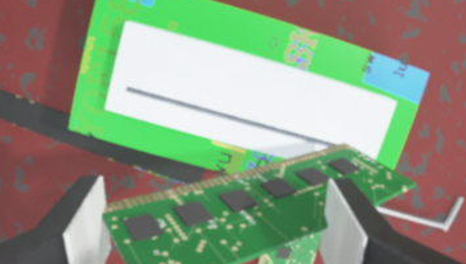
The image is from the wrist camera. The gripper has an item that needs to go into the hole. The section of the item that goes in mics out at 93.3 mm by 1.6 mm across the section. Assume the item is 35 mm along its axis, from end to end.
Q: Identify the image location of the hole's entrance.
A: (240, 120)
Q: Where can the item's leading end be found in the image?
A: (242, 172)
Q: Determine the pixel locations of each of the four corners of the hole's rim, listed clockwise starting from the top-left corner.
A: (130, 87), (345, 146), (343, 151), (129, 92)
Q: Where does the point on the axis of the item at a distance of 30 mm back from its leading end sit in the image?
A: (303, 223)
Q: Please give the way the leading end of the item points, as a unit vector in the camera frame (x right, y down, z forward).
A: [-0.50, -0.34, 0.79]
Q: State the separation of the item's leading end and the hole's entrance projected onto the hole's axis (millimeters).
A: 35.1 mm
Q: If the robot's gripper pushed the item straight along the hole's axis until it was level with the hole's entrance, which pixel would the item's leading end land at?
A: (236, 138)
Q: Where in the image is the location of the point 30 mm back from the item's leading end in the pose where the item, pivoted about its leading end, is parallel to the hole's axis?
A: (249, 218)
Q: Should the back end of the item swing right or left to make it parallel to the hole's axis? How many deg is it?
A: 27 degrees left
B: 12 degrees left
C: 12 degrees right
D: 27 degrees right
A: A
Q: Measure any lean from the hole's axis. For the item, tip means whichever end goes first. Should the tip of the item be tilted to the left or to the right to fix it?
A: The tip should be tilted to the right.
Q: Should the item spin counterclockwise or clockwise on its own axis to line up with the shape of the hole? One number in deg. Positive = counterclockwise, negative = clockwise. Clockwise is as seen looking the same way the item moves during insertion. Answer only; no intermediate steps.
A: -15
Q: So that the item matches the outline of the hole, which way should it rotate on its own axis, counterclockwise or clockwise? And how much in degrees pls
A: Clockwise, 15 degrees
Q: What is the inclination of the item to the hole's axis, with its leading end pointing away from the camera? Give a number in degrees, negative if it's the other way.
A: -16
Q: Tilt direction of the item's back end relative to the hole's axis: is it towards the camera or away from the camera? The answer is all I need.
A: Away
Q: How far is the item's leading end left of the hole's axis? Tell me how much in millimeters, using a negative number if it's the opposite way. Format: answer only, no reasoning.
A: 3.0
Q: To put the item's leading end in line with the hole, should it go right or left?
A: Right
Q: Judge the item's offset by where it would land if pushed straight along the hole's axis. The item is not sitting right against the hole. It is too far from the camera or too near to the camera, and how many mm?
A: Too far from the camera, by 6.9 mm.
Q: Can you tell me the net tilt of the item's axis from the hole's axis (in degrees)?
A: 31 degrees
